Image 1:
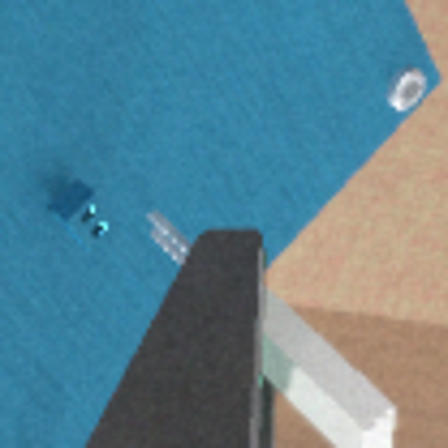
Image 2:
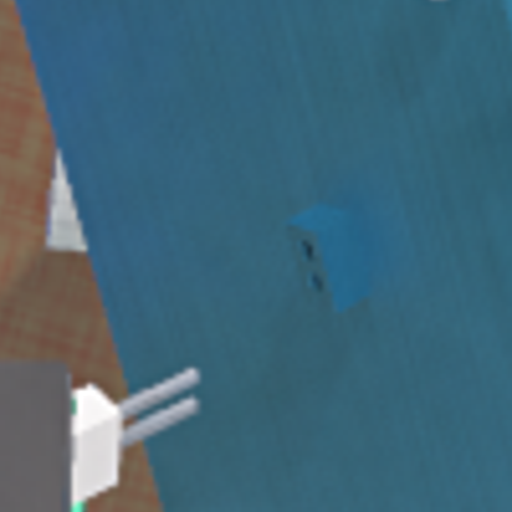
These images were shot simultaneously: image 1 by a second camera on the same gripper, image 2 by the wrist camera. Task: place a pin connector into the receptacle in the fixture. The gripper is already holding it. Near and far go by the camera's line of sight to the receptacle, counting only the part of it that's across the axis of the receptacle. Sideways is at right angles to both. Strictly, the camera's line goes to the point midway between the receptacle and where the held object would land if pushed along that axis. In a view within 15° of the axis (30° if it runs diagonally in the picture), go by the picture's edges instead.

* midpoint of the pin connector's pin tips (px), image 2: (194, 390)
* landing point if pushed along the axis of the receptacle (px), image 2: (308, 323)

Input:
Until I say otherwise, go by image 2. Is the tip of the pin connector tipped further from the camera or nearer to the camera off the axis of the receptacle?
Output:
further

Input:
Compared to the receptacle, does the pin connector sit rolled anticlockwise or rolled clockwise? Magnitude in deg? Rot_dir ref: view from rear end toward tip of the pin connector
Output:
Unclear from this view: probably between 25° clockwise and 7° anticlockwise. A closer look or another angle would help.

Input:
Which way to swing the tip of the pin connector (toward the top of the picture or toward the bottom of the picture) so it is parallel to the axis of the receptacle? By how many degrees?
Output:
up, 4°
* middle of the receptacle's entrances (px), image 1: (94, 223)
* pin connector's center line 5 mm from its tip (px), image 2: (136, 418)
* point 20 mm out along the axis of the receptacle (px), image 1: (215, 319)
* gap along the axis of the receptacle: 10 mm
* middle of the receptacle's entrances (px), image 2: (311, 267)
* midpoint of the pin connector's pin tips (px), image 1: (153, 223)

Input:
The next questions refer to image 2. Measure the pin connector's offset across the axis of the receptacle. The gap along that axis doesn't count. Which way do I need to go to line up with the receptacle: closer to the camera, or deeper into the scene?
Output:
Closer to the camera.
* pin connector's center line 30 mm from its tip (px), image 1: (353, 415)
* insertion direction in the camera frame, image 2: [0.75, -0.31, 0.58]

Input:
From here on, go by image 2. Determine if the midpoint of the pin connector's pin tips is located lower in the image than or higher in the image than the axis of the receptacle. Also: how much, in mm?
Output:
lower, 3 mm

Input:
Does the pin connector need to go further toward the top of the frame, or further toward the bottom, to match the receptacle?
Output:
Further toward the top
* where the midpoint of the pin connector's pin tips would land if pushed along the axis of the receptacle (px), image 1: (92, 176)
